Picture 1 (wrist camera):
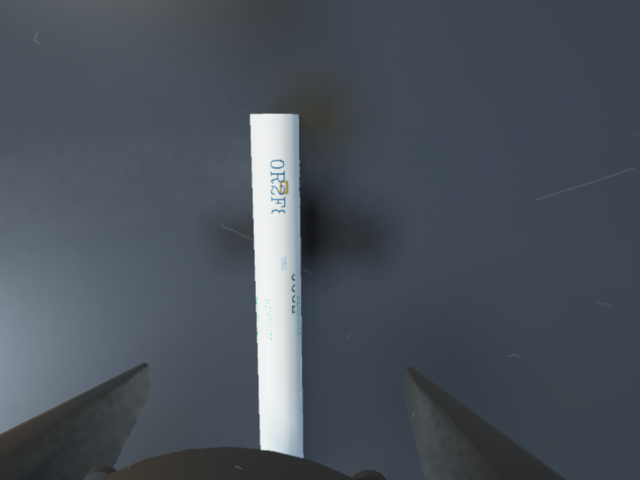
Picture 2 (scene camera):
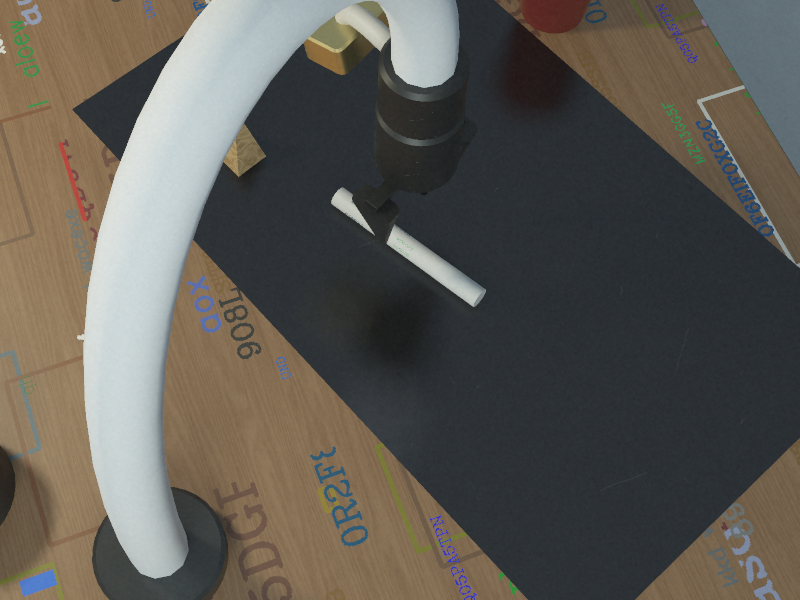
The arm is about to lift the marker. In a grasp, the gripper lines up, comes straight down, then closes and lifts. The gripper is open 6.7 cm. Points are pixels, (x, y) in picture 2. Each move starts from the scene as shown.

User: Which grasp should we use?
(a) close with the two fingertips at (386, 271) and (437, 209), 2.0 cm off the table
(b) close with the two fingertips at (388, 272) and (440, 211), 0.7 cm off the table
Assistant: (b)

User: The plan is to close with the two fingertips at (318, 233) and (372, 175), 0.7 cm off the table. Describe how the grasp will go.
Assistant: It's held firmly, and lifts cleanly.

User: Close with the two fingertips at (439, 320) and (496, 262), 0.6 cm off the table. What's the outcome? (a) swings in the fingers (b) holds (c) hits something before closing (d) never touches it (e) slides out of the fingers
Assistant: b

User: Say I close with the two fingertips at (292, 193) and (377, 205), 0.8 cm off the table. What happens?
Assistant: It slips out as the fingers close.

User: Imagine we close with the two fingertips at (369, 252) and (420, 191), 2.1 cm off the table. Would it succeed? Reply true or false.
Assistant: false
